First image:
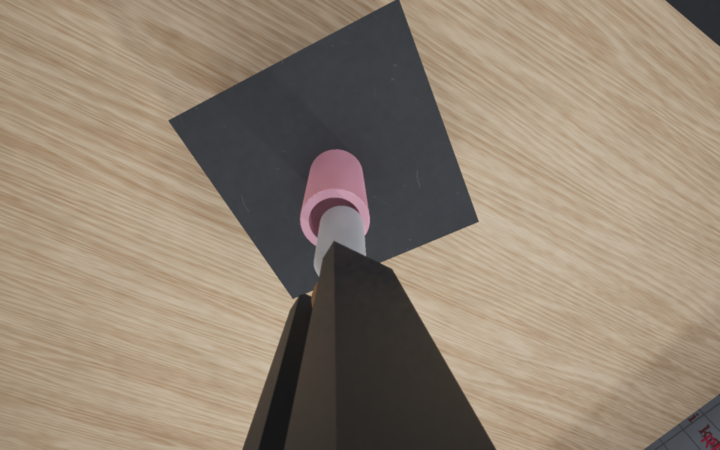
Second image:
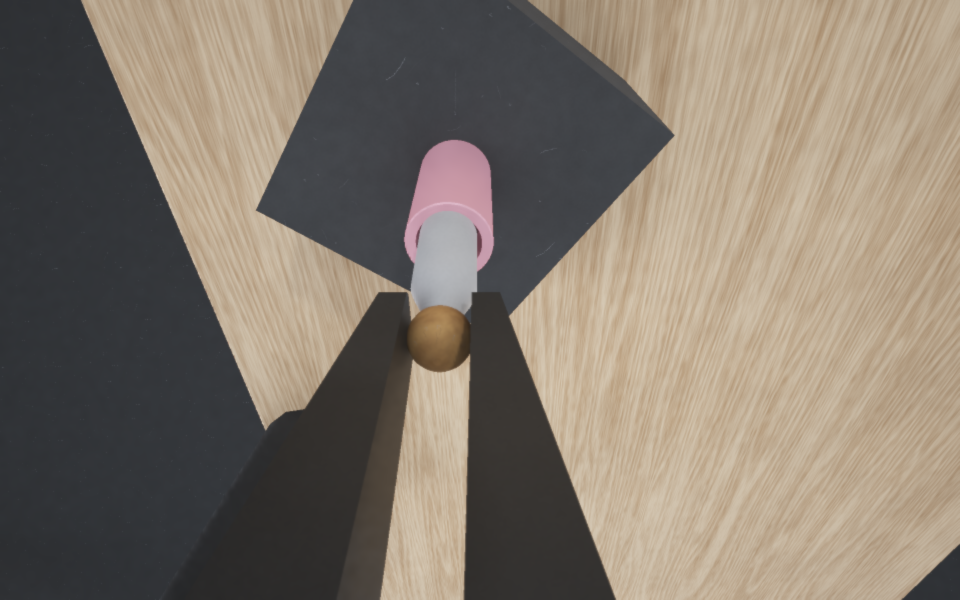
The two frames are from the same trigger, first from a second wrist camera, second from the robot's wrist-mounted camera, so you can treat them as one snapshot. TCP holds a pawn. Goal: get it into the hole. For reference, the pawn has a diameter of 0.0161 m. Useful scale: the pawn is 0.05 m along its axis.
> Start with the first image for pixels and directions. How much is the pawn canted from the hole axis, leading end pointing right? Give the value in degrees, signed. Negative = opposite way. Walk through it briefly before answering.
Leading end at (341, 225)
10 mm back along its center line: (341, 238)
If it were straight, that would be at (341, 238)
The difference has a component of 0.6 px left
At about 2.92 px/mm, that's 0.6 / 2.92 = 0.2 mm
Its rear end leans asin(0.2 / 10) = 1° that way, so its leading end points right
So: 1

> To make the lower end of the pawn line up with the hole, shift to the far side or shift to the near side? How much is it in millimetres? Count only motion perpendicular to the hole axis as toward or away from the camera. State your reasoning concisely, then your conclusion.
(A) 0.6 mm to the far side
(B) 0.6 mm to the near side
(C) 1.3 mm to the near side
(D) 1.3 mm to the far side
The first image: leading end at (341, 225), hole at (335, 221)
The second image: leading end at (448, 235), hole at (449, 243)
Let g be the gap along the axis, d the offset away from the first image's camera, and s the offset to the right in the first image
s ≈ 2.5 mm
In the first image it looks 1.3 mm out along the axis: 0.45 g + 0.89 d - 0.02 s = 1.3
In the second image it looks -2.2 mm out along the axis: 0.51 g - 0.5 d - 0.7 s = -2.2
Solving: g = 0.4 mm, d = 1.3 mm
So: C
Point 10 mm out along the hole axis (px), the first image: (334, 234)
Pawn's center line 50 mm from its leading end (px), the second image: (438, 360)
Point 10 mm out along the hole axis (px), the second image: (447, 262)
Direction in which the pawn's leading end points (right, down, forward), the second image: [-0.01, -0.61, 0.79]
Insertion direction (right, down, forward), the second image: [0.00, -0.60, 0.80]
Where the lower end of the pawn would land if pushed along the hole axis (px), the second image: (448, 234)
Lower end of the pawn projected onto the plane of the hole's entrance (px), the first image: (341, 224)
